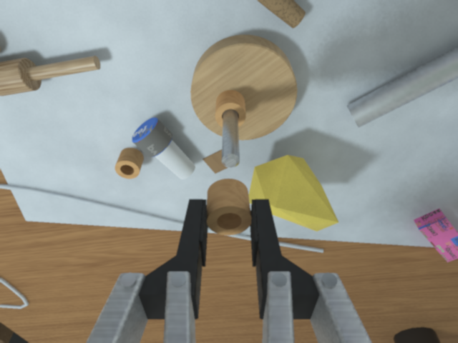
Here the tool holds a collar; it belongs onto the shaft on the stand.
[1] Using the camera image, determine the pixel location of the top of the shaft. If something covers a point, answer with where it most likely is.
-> (230, 163)
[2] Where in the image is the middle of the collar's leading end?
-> (227, 193)
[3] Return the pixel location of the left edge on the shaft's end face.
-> (225, 163)
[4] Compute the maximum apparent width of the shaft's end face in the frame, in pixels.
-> 11
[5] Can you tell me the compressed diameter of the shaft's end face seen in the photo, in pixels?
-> 9
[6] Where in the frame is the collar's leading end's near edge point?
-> (227, 178)
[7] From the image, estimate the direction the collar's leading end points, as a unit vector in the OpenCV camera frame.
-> [-0.05, -0.66, 0.75]
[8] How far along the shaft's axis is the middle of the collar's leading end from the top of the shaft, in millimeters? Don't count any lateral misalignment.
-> 20 mm
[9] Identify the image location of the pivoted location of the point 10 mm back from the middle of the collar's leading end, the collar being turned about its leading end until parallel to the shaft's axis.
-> (227, 210)
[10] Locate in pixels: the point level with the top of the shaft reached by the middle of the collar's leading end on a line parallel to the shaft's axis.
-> (227, 163)
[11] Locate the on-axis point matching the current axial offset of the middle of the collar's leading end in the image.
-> (230, 193)
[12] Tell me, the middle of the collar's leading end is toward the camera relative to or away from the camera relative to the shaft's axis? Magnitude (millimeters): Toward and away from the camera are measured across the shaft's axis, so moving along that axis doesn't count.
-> 0 mm
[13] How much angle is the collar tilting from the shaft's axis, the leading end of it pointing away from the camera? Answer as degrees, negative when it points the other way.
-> 0.3
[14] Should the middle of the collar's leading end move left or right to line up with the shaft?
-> Right
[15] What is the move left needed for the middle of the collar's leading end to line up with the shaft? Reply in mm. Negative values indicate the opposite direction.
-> -1
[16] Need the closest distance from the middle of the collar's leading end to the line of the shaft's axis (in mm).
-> 1
